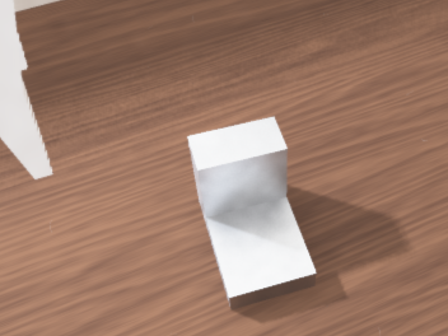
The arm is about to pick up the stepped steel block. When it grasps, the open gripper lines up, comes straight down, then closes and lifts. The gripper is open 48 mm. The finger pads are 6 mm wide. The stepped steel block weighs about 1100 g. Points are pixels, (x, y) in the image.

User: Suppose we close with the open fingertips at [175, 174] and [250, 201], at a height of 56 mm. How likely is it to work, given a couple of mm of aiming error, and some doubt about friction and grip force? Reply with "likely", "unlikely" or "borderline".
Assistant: unlikely
